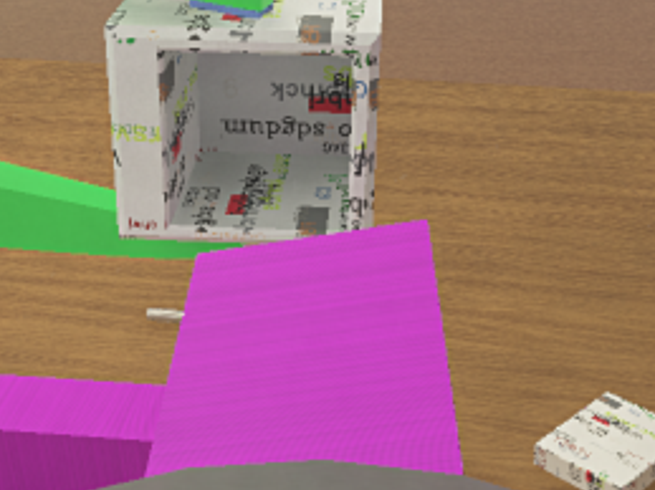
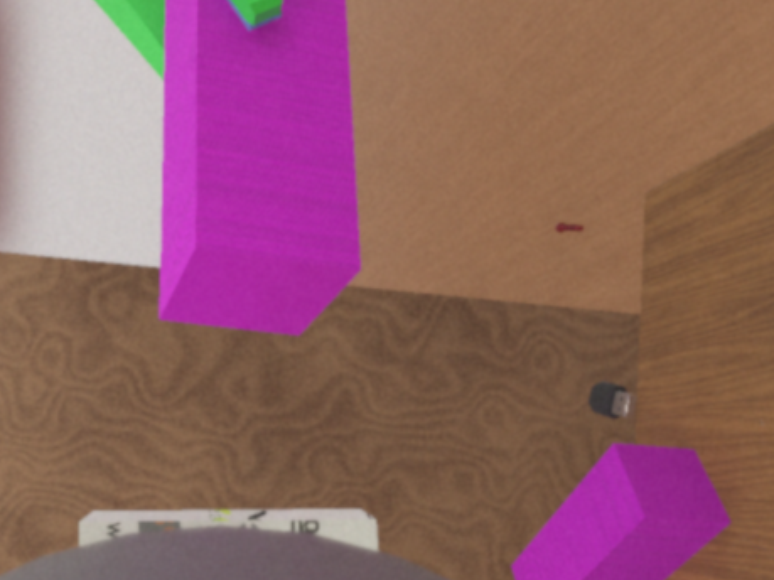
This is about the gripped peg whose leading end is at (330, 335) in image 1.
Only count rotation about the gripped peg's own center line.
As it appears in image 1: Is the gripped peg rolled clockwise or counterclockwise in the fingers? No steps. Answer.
counterclockwise
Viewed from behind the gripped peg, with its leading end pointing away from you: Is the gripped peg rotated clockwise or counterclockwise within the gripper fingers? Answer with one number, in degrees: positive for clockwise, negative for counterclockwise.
-10.9
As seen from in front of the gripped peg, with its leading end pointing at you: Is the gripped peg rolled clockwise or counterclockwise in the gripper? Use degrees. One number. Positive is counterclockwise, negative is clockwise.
-10.9
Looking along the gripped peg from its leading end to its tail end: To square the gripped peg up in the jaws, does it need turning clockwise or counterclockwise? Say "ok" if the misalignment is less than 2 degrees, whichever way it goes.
counterclockwise
